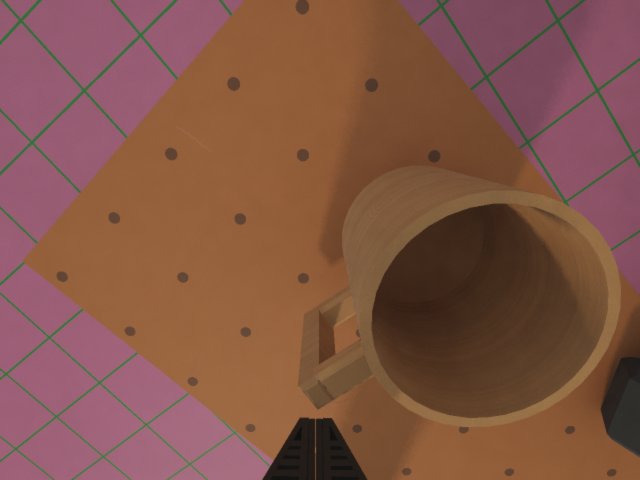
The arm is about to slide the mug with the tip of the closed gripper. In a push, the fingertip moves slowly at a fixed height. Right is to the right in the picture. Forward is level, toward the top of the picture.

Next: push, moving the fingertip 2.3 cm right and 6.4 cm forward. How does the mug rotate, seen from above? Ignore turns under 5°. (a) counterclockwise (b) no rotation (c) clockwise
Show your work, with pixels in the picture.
The push goes from (315, 432) to (389, 261).
In the picture, it goes mostly up.
The center of mass is at (423, 271). Projected to the push's height, it's at (456, 313).
The push's line passes left of the center of mass.
Pushing up, left of the center of mass, turns it clockwise.
Answer: c

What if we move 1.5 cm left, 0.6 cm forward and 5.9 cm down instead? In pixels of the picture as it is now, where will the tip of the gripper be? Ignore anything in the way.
(285, 333)

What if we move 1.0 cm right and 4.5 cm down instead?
(337, 360)

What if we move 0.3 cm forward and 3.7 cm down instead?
(316, 364)

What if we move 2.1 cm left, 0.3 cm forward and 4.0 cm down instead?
(268, 359)

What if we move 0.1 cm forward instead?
(315, 430)
